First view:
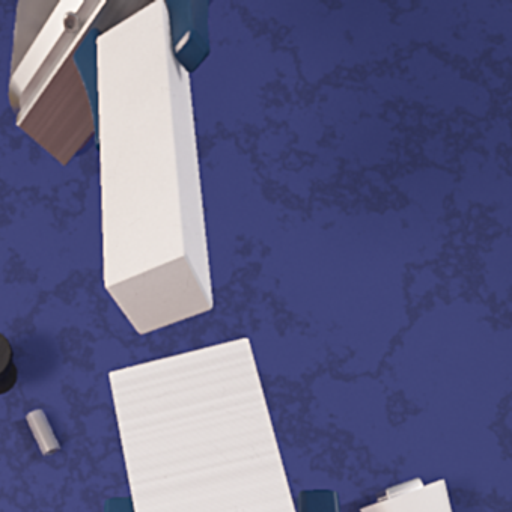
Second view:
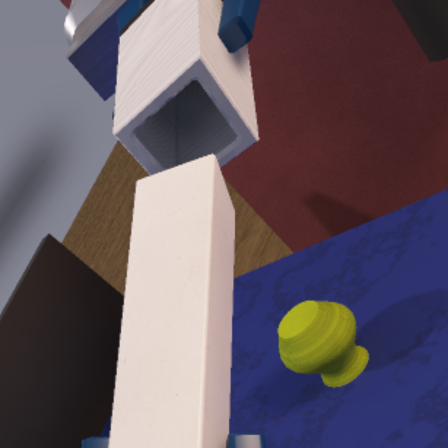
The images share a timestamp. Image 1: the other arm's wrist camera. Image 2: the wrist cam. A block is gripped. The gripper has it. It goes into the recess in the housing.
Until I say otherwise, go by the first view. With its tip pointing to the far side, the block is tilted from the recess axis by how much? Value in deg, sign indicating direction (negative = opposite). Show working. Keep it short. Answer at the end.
Tip at (160, 298)
50 mm back along its center line: (149, 133)
If it were straight, that would be at (121, 127)
The difference has a component of 13.4 px to the far side
At about 3.88 px/mm, that's 13.4 / 3.88 = 3.5 mm
Its back end leans asin(3.5 / 50) = 4° that way, so its tip points to the near side
Answer: -4

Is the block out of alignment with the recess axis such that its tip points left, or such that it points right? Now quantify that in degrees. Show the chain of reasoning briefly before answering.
Tip at (160, 298)
50 mm back along its center line: (149, 133)
If it were straight, that would be at (121, 127)
The difference has a component of 25.7 px right
At about 4.18 px/mm, that's 25.7 / 4.18 = 6.1 mm
Its back end leans asin(6.1 / 50) = 7° that way, so its tip points left
Answer: Left, 7 degrees

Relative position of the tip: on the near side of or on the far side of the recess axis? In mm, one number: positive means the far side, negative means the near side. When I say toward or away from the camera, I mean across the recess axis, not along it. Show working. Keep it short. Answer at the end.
The first view: tip at (160, 298), recess at (181, 389)
The second view: tip at (186, 196), recess at (185, 137)
Let g be the gap along the axis, d the offset away from the first view's camera, and s the offset to the right in the first view
s ≈ -0.1 mm
In the first view it looks 20.0 mm out along the axis: 0.87 g - 0.49 d = 20.0
In the second view it looks 11.8 mm out along the axis: 0.53 g + 0.73 d + 0.44 s = 11.8
Solving: g = 22.8 mm, d = -0.3 mm
Answer: -0.3

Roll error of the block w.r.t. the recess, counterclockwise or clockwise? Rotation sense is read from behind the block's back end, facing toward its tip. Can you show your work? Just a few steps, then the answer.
Across its tip, its midline runs from (125, 311) to (197, 283)
Matched to the recess, that would run from (121, 304) to (200, 291)
So it's rolled about 17° clockwise
Answer: Clockwise

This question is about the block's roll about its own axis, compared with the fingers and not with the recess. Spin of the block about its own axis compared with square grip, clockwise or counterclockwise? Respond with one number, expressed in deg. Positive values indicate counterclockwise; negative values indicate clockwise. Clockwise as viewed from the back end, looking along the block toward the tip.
20

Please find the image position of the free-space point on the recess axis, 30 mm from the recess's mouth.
(155, 271)

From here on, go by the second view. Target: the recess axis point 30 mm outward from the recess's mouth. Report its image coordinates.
(187, 218)

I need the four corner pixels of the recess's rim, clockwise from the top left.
(132, 135), (195, 80), (239, 140), (177, 186)

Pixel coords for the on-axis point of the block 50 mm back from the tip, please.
(174, 386)

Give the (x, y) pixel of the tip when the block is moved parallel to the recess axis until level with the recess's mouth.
(185, 136)

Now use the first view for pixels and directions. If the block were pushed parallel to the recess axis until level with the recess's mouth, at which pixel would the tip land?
(181, 389)

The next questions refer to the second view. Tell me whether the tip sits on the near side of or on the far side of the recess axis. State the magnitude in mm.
Near side, 0.3 mm

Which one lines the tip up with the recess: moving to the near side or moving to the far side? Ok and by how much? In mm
Far side, 0.3 mm
